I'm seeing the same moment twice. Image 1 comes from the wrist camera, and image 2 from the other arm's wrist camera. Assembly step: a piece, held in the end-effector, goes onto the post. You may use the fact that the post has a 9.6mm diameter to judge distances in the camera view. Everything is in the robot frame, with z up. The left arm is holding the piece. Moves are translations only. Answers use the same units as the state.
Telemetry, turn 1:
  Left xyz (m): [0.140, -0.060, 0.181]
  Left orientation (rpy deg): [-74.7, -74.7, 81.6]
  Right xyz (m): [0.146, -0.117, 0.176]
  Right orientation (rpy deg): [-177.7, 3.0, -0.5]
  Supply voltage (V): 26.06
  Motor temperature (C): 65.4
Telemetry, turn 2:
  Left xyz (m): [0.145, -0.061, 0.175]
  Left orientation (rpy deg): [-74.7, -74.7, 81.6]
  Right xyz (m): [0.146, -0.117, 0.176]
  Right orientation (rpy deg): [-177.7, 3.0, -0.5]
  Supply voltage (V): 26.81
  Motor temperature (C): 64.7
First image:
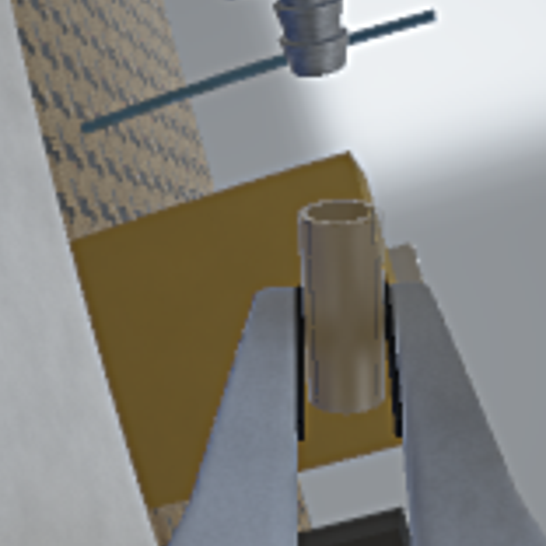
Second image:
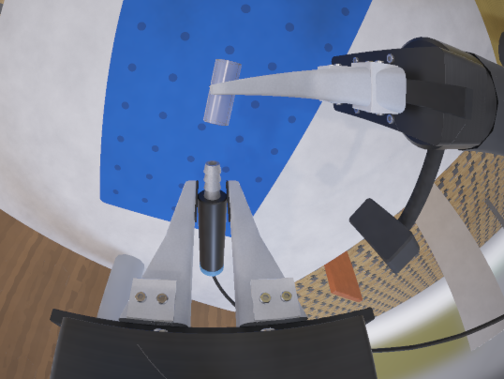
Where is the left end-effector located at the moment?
[0.145, -0.061, 0.175]
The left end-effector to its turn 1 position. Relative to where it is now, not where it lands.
[-0.005, 0.001, 0.006]
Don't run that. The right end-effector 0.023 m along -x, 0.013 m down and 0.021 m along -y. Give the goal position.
[0.123, -0.138, 0.163]
